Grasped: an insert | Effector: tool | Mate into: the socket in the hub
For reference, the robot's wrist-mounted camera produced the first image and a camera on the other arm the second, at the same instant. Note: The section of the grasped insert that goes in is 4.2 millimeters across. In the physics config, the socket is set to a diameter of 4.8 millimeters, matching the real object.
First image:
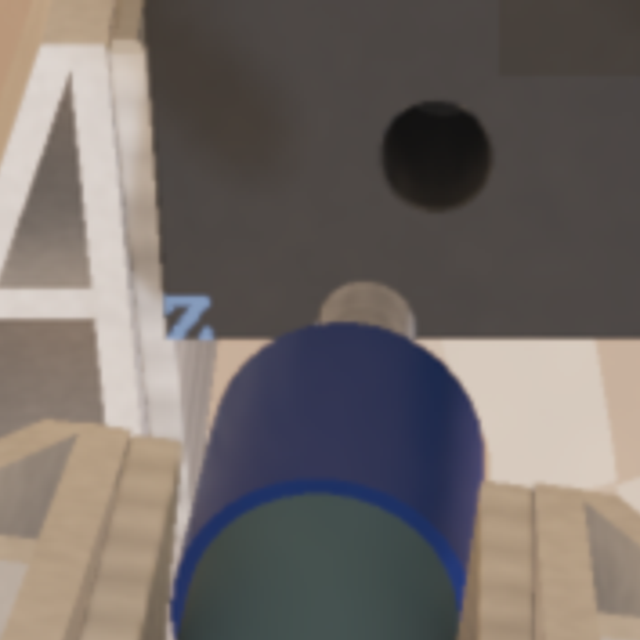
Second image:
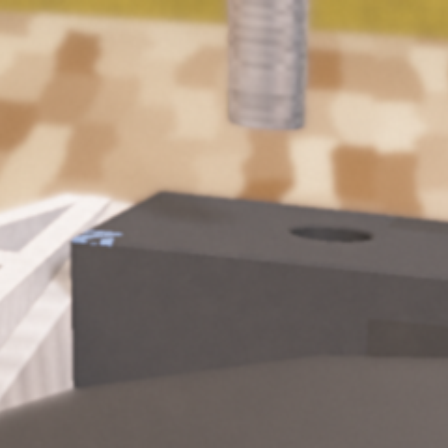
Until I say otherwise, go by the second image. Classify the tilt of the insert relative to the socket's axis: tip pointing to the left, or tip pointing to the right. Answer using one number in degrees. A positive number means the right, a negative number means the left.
0
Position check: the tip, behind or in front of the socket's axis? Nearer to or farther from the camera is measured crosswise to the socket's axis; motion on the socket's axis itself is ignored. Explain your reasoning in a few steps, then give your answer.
The second image: tip at (266, 125), socket at (331, 233)
The first image: tip at (366, 327), socket at (435, 156)
Let g be the gap along the axis, d the offset away from the second image's camera, and s the offset to the right in the second image
s ≈ -3.8 mm
In the second image it looks 5.5 mm out along the axis: 0.98 g + 0.19 d = 5.5
In the first image it looks 7.3 mm out along the axis: 0.32 g - 0.91 d - 0.26 s = 7.3
Solving: g = 6.5 mm, d = -4.6 mm
So: In front
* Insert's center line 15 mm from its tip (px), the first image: (344, 471)
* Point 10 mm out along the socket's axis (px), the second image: (338, 59)
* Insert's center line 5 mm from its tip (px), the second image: (268, 29)
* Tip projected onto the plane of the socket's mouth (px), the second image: (263, 244)
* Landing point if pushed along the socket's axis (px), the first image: (373, 272)
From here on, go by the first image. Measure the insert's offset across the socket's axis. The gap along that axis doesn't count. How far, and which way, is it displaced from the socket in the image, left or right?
2.2 mm left
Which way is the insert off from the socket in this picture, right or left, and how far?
Left, 2.2 mm
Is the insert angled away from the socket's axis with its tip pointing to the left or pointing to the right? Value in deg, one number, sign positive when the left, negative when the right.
0
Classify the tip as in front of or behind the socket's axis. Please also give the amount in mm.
Behind, 5.6 mm
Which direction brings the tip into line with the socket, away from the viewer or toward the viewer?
Toward
